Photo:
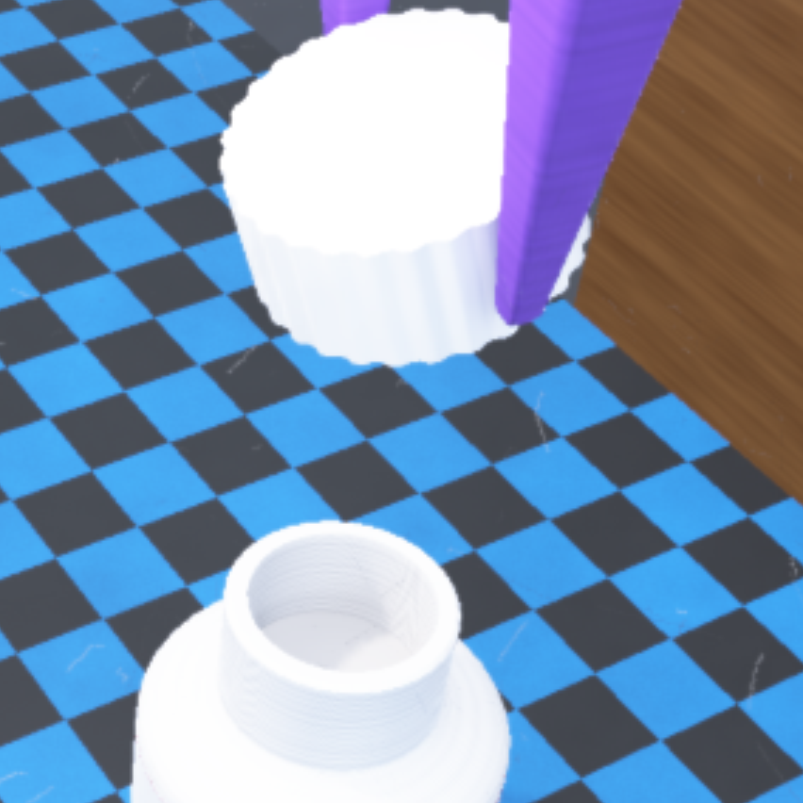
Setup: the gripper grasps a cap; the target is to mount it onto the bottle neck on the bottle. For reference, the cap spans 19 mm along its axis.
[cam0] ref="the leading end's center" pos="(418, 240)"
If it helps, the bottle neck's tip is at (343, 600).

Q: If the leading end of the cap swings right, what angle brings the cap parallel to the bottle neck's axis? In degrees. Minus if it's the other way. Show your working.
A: Leading end at (418, 240)
10 mm back along its center line: (405, 181)
If it were straight, that would be at (430, 172)
The difference has a component of 22.8 px left
At about 8.29 px/mm, that's 22.8 / 8.29 = 2.8 mm
Its upper end leans asin(2.8 / 10) = 16° that way, so its leading end points right
Final answer: -16
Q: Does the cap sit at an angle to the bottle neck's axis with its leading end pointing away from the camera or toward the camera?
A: Away
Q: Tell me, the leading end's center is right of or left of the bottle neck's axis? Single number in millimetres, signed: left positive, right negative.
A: -2.1
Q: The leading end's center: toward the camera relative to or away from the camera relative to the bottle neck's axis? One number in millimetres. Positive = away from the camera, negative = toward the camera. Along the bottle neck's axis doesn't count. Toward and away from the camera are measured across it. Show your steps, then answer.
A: Leading end at (418, 240), bottle neck at (343, 600)
Gap along the axis ≈ 71.6 mm
Pushed straight on, it lands at (351, 630)
Its miss has a component of 28.1 px toward the camera
Scale that way ≈ 4.76 px/mm
Offset = 28.1 / 4.76 = 5.9 mm
Final answer: -5.9
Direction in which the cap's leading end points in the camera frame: [0.26, 0.60, 0.76]
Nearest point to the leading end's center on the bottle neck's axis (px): (406, 210)
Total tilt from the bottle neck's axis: 19°
